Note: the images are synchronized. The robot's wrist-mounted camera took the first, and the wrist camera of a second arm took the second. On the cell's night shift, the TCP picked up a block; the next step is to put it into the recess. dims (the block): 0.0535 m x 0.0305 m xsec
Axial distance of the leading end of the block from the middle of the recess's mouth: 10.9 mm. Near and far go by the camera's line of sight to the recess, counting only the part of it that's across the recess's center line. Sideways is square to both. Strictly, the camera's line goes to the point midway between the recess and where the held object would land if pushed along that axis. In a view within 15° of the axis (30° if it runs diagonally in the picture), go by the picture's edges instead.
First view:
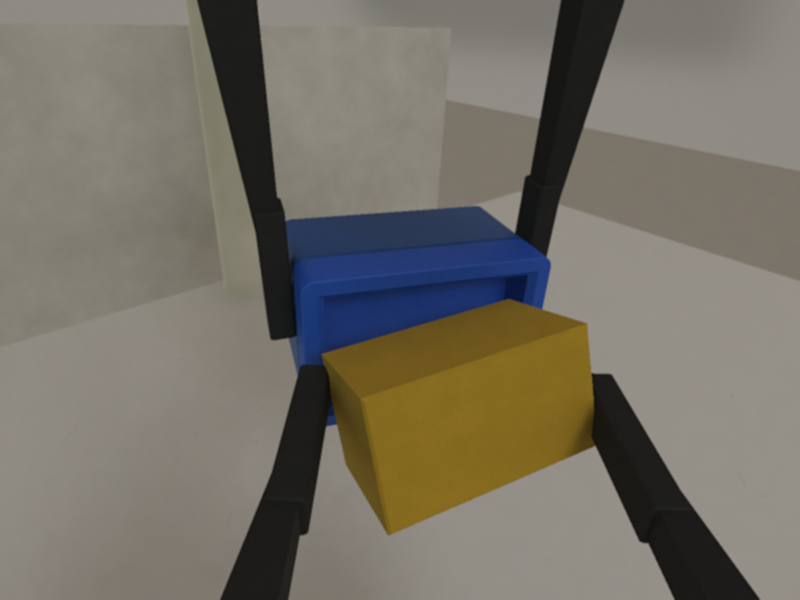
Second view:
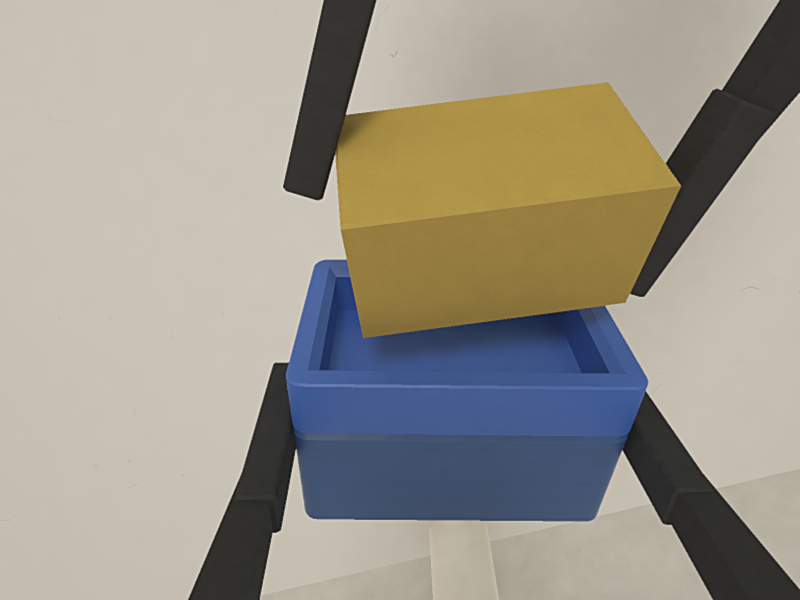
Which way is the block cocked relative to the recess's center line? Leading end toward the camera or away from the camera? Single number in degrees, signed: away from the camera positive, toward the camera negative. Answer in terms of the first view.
14
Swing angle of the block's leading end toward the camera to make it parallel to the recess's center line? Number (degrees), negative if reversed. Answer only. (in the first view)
14
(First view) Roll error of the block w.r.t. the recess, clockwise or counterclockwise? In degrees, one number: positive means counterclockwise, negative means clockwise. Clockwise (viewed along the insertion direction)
6
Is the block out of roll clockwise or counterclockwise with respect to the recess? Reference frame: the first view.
Counterclockwise
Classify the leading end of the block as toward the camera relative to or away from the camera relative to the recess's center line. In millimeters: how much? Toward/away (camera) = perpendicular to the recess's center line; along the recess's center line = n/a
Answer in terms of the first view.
Away, 0.4 mm
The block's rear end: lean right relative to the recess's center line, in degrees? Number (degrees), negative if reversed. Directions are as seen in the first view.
13
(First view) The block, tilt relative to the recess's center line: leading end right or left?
Left
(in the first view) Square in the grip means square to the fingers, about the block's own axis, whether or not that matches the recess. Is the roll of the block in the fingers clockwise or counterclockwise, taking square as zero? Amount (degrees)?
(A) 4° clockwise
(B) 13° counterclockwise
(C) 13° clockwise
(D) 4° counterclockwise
B
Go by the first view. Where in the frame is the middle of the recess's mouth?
(430, 344)
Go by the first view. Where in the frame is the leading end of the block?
(429, 378)
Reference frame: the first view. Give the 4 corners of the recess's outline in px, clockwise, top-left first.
(325, 302), (531, 277), (512, 378), (328, 411)
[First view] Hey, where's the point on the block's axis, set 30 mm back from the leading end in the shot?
(489, 422)
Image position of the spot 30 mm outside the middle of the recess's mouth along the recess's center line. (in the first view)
(475, 415)
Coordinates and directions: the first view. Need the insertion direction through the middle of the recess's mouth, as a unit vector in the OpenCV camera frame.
[-0.30, -0.47, 0.83]
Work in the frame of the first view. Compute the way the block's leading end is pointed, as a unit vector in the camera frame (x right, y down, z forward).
[-0.37, -0.17, 0.91]
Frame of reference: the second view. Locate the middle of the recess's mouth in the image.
(457, 312)
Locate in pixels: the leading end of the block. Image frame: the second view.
(478, 265)
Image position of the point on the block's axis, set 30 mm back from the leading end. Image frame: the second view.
(489, 153)
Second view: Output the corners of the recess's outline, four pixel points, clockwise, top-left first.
(335, 270), (564, 273), (612, 367), (318, 363)
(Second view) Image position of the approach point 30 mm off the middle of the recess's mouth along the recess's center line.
(469, 188)
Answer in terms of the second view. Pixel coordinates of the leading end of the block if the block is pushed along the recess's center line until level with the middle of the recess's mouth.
(473, 306)
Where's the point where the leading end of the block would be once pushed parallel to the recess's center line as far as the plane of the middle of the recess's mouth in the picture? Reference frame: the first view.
(415, 354)
